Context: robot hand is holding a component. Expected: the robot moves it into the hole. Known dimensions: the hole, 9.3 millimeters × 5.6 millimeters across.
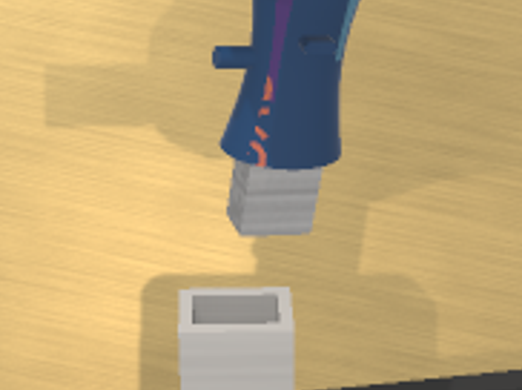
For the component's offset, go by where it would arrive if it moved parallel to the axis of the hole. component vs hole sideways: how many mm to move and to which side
3.7 mm, left
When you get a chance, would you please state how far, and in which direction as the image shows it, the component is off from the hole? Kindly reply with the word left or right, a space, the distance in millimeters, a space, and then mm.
right 3.7 mm
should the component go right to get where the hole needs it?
no
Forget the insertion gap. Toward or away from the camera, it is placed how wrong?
Too far away from the camera
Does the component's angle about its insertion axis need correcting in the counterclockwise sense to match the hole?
No.
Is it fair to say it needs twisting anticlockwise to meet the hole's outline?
No
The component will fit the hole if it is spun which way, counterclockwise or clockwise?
clockwise
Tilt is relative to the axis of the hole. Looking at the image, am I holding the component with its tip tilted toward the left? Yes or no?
Yes
